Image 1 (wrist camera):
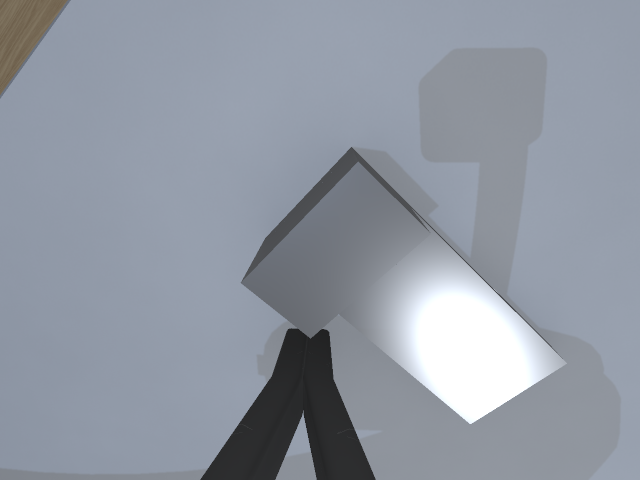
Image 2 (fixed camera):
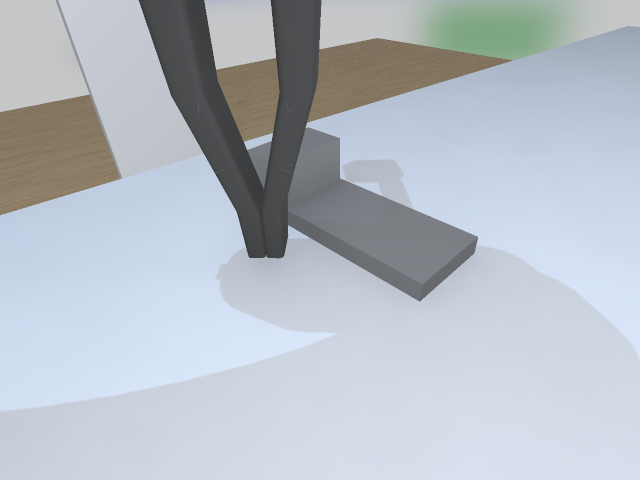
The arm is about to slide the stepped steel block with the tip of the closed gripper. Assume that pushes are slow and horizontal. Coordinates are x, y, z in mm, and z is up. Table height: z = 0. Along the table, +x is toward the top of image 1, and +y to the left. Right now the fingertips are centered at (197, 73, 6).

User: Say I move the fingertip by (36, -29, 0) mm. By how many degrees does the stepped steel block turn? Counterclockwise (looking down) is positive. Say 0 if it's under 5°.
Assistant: 0

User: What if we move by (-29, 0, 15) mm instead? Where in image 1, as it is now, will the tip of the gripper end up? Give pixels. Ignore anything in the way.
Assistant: (306, 426)

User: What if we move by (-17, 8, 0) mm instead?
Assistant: (290, 377)

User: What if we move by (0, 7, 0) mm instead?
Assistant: (292, 348)

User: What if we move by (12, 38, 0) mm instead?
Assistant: (221, 325)
